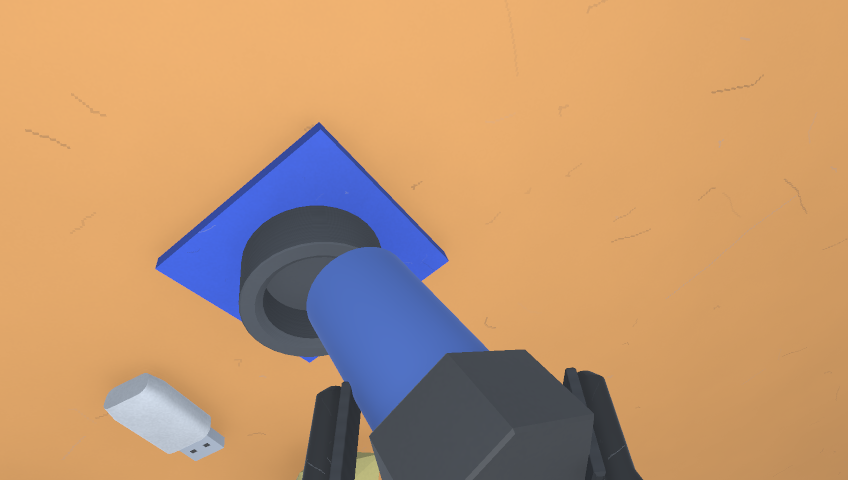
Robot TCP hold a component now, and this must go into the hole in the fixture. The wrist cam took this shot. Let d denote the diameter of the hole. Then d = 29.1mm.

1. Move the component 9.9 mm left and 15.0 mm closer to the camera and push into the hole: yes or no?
No. That move goes the wrong way. Swing the component's back end 15° left and 5° farther from the camera, pivoting on its leading end. Shift the component 9.9 mm left and 15.0 mm farther from the camera. Then push it straight in.

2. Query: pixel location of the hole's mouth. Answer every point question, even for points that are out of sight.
[319, 304]

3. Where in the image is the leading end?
[359, 295]

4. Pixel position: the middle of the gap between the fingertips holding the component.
[458, 389]

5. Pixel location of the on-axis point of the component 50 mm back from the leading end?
[488, 464]

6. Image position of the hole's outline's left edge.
[264, 315]

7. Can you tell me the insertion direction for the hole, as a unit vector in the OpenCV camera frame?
[-0.25, -0.57, 0.78]

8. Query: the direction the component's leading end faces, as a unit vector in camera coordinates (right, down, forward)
[-0.49, -0.44, 0.75]

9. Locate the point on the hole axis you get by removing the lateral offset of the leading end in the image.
[325, 348]

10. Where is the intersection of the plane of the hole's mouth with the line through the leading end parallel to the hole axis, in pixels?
[350, 254]
